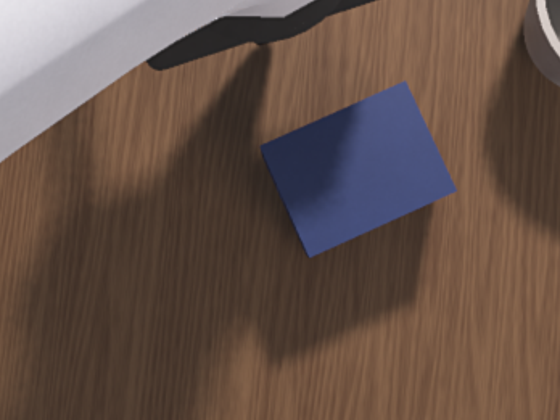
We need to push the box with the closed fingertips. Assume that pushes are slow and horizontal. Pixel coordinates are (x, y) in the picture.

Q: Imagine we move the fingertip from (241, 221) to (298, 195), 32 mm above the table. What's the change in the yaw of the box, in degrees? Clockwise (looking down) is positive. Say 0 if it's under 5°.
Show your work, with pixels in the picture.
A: In the picture, it goes mostly right.
The center of mass is at (352, 172).
The push's line passes through the center of mass.
Pushing right, through the center of mass, slides it with almost no turn.
Answer: 0
